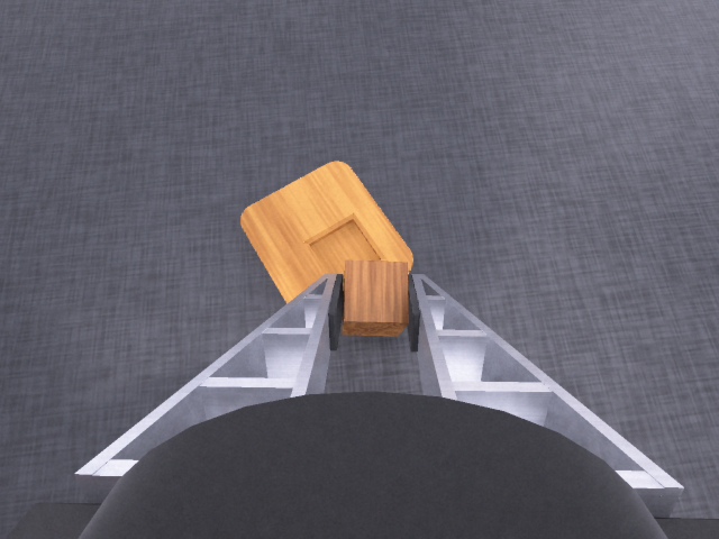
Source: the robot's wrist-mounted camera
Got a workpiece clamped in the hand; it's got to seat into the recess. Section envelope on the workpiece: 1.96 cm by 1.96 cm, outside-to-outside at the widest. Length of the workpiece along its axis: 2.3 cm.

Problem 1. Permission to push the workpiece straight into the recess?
No. Tilt the workpiece's top 4° left and 3° toward the camera, pivoting on its bottom. Twist it 34° counterclockwise, as seen from its top. Shift the workpiece 8.9 mm left and 30.0 mm away from the camera. Then guide it straight in.
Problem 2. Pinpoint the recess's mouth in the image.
[344, 250]
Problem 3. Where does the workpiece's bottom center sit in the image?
[370, 308]
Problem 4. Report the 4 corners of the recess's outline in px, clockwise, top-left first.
[308, 243], [352, 217], [381, 258], [335, 286]
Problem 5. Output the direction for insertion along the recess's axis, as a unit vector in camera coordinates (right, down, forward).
[-0.01, 0.30, 0.95]
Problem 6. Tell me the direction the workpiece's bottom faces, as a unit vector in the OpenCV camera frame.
[-0.08, 0.35, 0.93]
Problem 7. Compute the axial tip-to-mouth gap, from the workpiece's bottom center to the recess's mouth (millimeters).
19.4 mm
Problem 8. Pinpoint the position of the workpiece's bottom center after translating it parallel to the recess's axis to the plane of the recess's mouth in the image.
[368, 317]
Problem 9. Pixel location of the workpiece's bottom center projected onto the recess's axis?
[342, 233]
